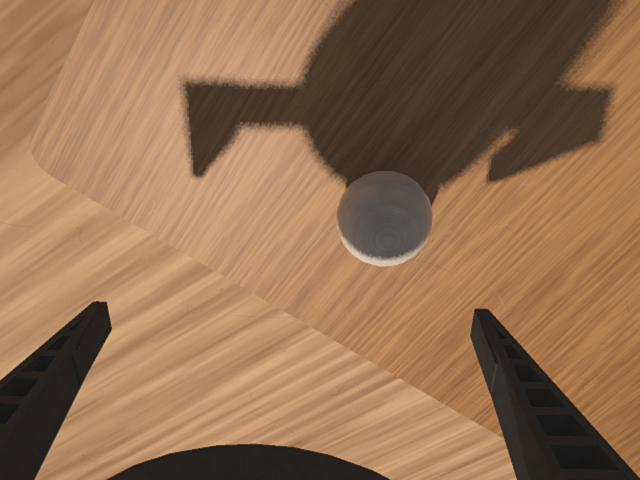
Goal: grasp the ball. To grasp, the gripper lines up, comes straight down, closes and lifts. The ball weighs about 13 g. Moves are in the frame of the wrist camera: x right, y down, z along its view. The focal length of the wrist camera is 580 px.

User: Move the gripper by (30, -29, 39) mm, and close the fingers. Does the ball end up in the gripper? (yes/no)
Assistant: yes

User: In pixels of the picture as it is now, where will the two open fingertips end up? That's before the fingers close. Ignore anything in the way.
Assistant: (234, 220) and (528, 225)

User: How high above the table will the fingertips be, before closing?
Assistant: 20 mm
